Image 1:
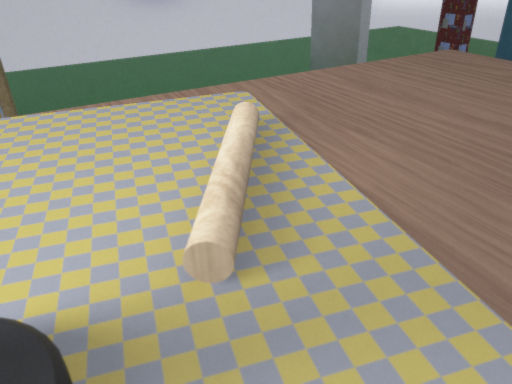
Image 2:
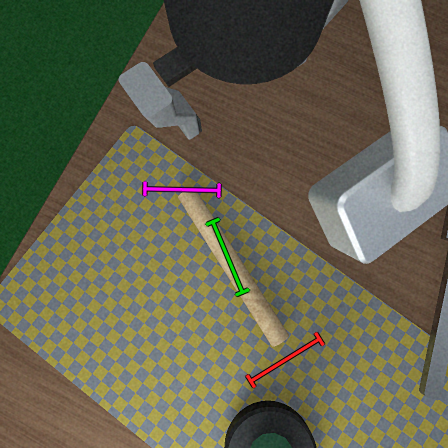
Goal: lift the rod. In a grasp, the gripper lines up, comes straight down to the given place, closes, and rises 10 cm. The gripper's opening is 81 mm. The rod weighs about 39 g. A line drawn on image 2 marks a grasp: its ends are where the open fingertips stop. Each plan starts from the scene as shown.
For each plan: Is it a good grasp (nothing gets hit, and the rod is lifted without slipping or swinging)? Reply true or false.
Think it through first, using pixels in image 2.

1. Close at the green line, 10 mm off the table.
Open fingertips: (212, 221) and (242, 292)
Way in: a finger hits the rod at (205, 222).
Answer: false

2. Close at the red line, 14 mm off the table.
Open fingertips: (250, 381) and (319, 338)
Way in: clear.
Between the pads: nothing. They close 6 mm to the side of it.
Answer: false
